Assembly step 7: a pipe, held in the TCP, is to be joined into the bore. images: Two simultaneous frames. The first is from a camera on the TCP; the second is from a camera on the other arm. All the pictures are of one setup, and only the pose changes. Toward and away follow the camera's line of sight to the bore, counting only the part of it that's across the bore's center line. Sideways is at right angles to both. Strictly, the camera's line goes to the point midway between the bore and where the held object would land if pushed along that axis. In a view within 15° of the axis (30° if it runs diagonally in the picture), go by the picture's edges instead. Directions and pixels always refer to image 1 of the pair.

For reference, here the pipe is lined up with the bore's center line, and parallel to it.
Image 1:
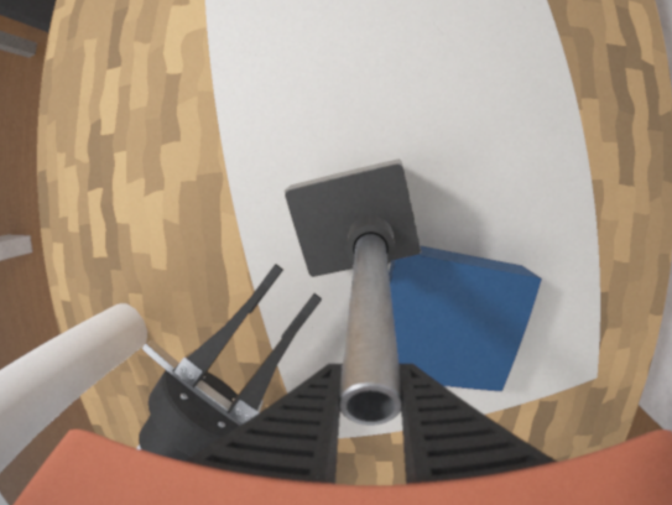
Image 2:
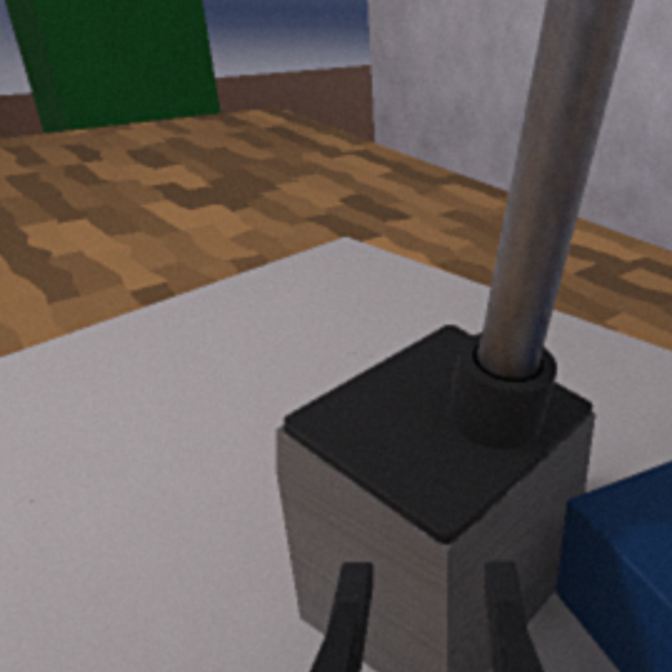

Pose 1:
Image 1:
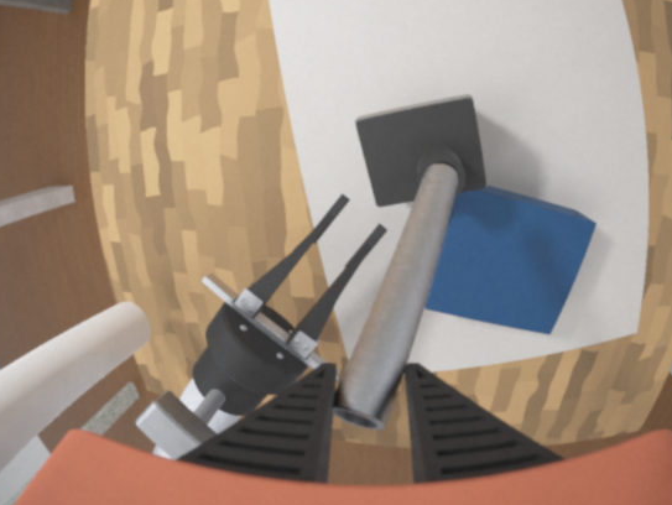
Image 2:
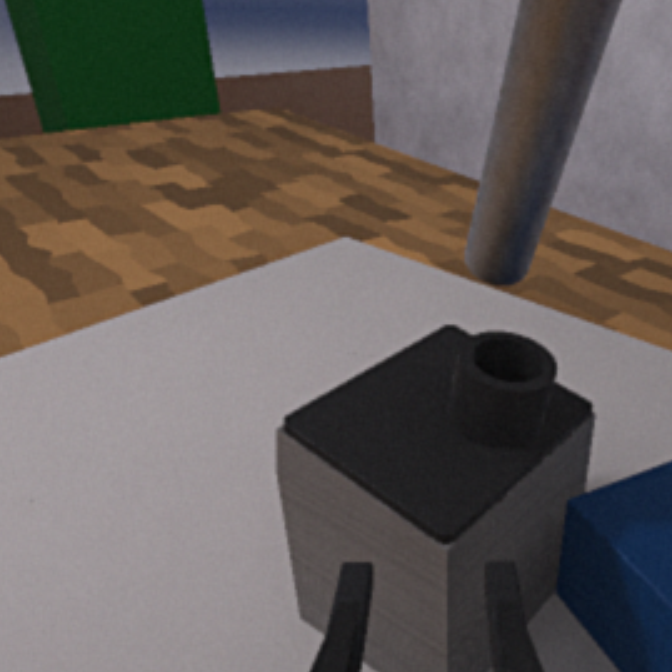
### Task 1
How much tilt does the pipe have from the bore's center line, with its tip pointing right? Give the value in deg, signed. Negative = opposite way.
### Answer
17

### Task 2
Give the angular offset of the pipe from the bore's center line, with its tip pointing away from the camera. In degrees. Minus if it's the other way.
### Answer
-13

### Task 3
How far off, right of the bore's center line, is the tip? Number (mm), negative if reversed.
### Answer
-0.2
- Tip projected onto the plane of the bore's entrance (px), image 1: (437, 163)
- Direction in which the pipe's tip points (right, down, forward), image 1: [0.33, -0.63, 0.71]

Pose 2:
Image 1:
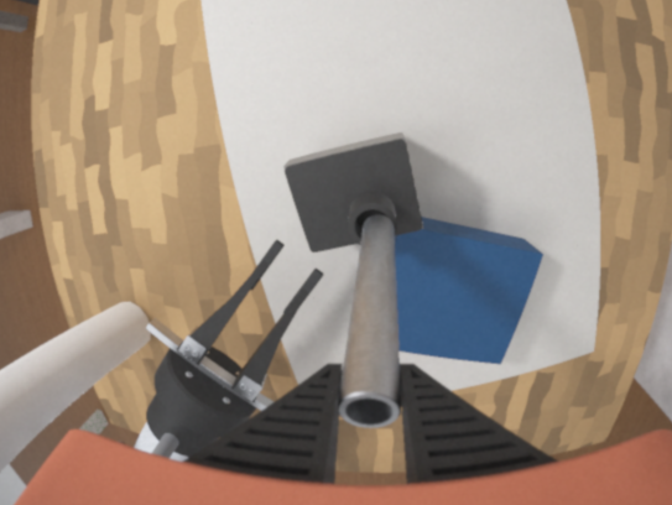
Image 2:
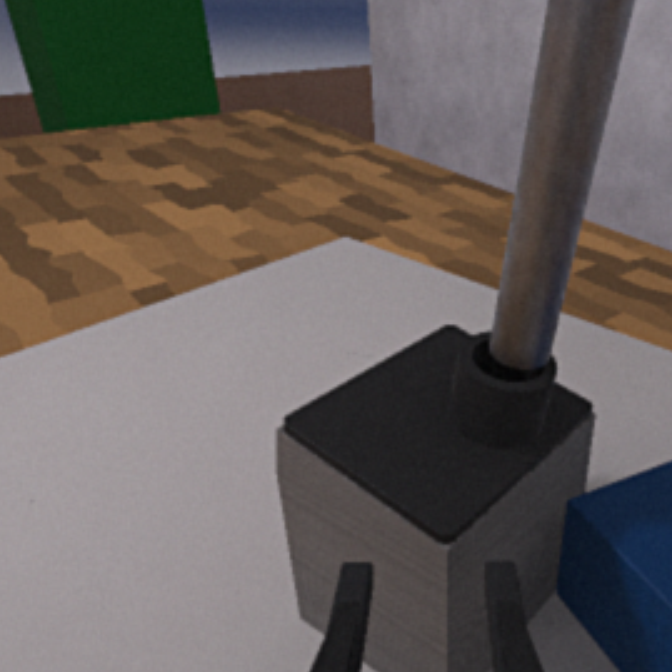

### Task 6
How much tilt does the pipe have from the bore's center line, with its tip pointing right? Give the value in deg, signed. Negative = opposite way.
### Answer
2

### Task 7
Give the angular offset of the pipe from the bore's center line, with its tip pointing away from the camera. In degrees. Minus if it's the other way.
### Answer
0

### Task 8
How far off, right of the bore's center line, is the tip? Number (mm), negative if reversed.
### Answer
3.5
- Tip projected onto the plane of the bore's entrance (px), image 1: (378, 227)
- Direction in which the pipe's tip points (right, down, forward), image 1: [0.04, -0.37, 0.93]

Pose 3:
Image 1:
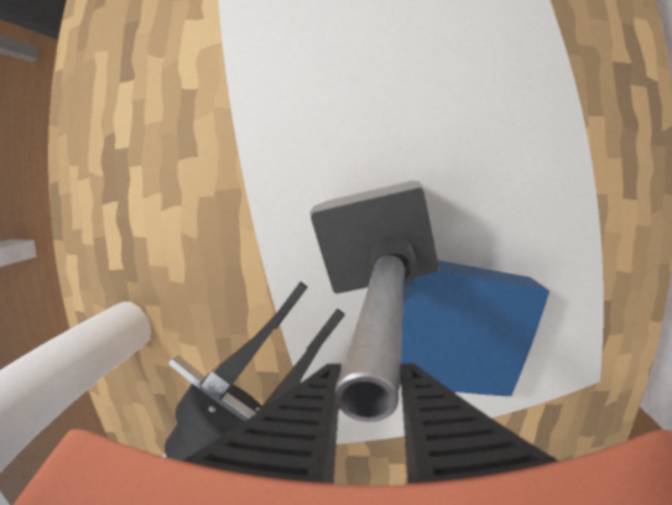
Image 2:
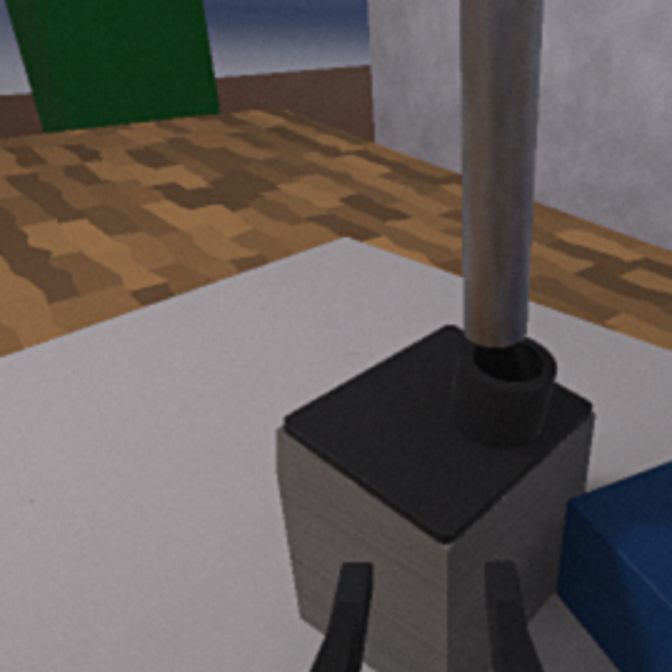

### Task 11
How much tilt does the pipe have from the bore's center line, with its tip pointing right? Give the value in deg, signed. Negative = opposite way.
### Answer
5

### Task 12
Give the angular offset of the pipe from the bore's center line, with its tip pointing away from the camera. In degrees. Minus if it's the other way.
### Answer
8

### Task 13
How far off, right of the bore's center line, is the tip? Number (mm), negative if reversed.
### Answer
-3.3
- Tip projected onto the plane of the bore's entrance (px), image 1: (388, 263)
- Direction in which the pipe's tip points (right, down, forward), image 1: [0.10, -0.13, 0.99]

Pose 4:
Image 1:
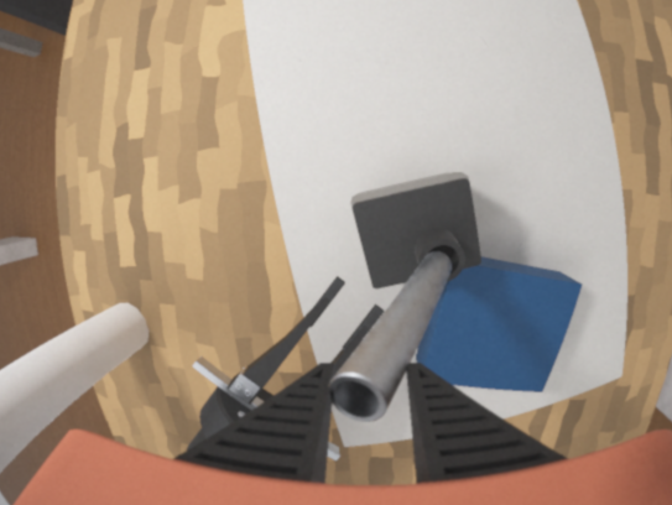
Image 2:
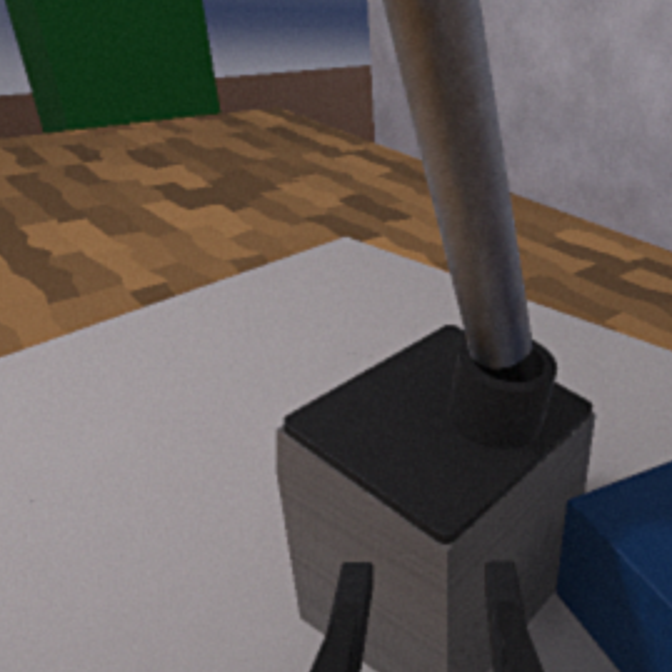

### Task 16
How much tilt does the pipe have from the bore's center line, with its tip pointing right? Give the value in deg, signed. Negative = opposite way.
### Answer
16

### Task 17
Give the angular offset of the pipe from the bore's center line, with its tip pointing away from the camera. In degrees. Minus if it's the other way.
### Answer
14

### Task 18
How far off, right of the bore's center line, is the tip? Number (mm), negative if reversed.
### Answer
-4.2
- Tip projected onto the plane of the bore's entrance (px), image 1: (434, 261)
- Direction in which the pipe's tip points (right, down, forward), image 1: [0.34, -0.16, 0.93]

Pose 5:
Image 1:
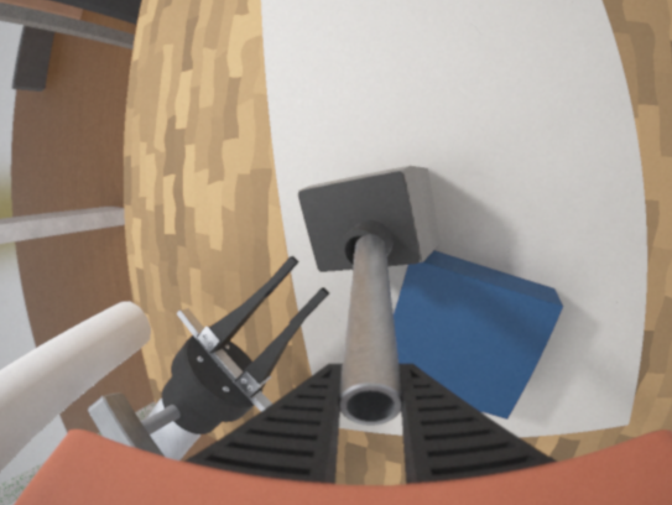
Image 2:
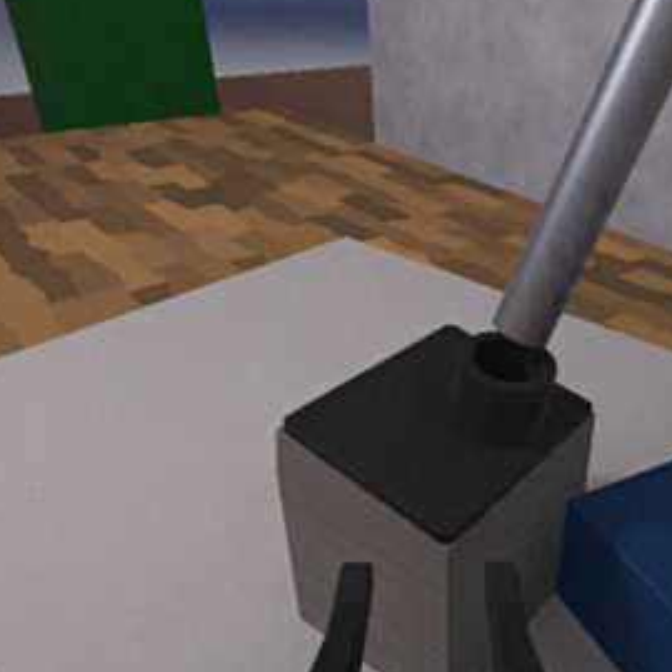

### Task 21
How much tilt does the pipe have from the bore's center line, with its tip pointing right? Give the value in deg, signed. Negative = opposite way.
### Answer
-18

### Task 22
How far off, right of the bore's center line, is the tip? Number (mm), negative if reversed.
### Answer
8.0
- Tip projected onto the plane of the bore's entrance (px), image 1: (372, 246)
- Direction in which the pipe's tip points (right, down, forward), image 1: [0.00, -0.26, 0.97]
